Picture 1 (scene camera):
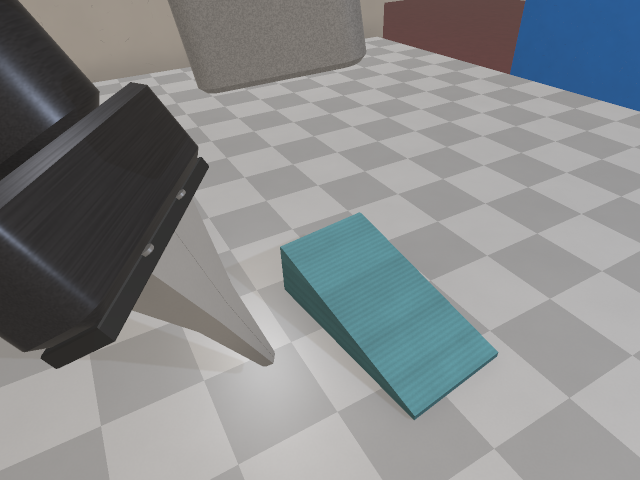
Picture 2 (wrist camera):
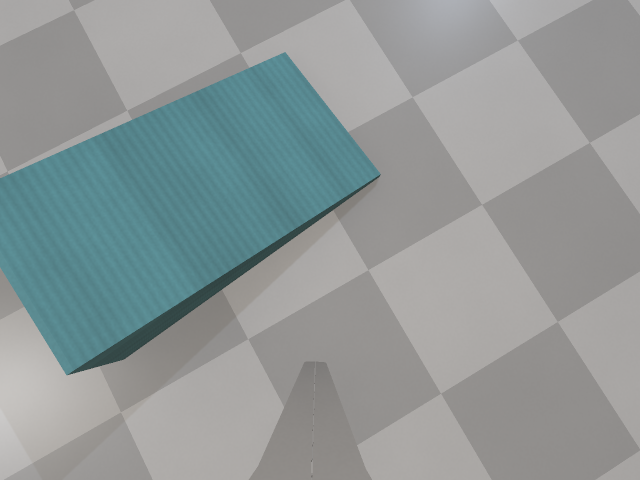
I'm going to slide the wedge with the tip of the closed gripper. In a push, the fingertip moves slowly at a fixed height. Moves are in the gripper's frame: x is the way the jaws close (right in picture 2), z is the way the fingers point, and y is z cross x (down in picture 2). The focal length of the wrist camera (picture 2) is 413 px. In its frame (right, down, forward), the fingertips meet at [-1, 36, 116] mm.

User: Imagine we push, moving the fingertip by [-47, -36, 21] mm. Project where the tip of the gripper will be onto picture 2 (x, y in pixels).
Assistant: [159, 216]

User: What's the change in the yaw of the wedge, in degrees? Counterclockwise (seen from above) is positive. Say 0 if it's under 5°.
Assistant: 0
